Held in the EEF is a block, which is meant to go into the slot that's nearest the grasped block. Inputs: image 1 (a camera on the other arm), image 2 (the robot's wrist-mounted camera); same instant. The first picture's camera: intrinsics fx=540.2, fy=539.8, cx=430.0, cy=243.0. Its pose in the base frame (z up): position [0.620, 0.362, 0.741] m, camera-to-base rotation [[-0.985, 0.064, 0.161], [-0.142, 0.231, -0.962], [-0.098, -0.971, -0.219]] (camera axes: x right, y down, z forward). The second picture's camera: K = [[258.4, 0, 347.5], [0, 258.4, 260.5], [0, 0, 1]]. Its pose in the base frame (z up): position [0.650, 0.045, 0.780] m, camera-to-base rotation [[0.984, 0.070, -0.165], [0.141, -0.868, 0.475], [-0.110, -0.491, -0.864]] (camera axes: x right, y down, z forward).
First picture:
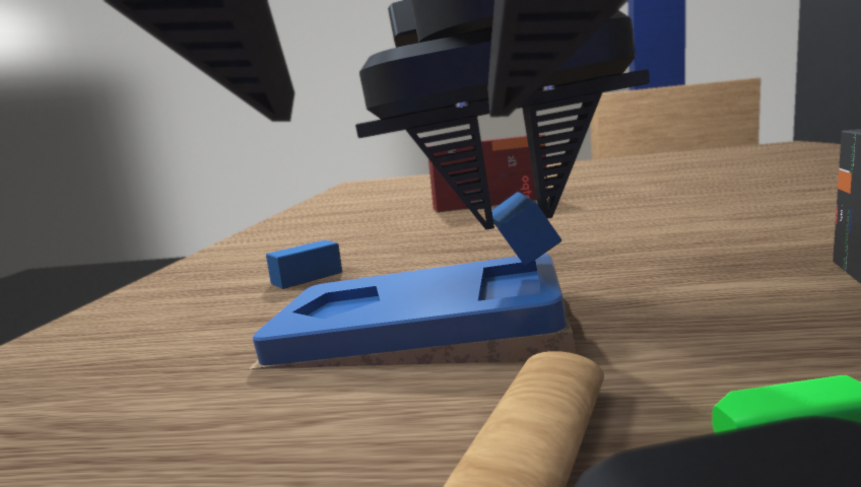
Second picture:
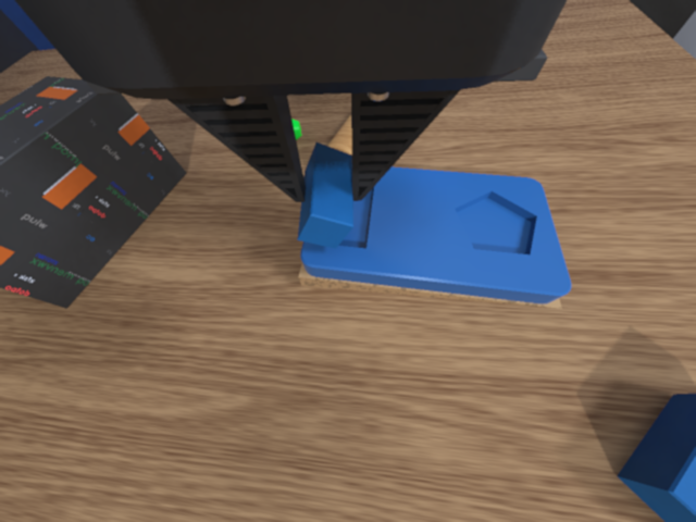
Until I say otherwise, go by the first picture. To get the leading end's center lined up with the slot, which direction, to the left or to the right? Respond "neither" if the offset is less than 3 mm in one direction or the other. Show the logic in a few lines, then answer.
Leading end at (534, 244), slot at (509, 278)
Gap along the axis ≈ 10.8 mm
Pushed straight in, it lands at (538, 267)
Its miss has a component of 30.3 px to the right
Scale that way ≈ 2.31 px/mm
Offset = 30.3 / 2.31 = 13.1 mm
=> Left
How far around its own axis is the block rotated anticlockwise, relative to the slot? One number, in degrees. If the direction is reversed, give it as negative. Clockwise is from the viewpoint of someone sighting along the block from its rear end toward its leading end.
9
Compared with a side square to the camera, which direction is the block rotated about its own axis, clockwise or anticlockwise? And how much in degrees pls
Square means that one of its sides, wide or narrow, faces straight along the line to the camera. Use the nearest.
2° anticlockwise
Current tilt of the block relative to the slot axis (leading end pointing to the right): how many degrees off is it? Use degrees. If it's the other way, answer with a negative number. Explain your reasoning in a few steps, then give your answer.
Leading end at (534, 244)
20 mm back along its center line: (508, 208)
If it were straight, that would be at (528, 200)
The difference has a component of 20.2 px to the left
At about 2.33 px/mm, that's 20.2 / 2.33 = 8.7 mm
Its rear end leans asin(8.7 / 20) = 26° that way, so its leading end points to the right
=> 26
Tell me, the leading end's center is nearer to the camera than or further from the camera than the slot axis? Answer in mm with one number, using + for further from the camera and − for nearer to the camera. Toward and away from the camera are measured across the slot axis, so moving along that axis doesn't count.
10.6
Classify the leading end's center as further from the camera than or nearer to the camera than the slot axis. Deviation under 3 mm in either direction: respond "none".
Further
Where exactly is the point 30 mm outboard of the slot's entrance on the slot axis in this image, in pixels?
(498, 211)
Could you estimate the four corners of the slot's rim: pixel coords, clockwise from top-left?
(483, 267), (535, 260), (541, 292), (477, 301)
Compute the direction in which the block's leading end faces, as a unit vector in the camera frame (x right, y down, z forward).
[0.59, 0.79, 0.15]
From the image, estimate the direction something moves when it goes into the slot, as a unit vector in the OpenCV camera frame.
[0.18, 0.96, 0.20]
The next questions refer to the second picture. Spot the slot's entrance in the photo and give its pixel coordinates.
(348, 208)
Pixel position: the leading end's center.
(319, 208)
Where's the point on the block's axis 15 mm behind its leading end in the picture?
(329, 189)
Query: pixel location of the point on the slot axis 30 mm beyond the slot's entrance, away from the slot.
(347, 164)
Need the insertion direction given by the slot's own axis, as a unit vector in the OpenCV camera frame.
[0.03, 0.48, 0.88]
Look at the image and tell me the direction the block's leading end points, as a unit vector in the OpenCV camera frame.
[-0.41, 0.42, 0.81]
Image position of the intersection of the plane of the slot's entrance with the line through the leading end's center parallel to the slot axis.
(321, 222)
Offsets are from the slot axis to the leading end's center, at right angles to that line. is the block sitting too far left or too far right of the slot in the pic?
too far left
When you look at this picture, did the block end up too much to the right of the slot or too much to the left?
left
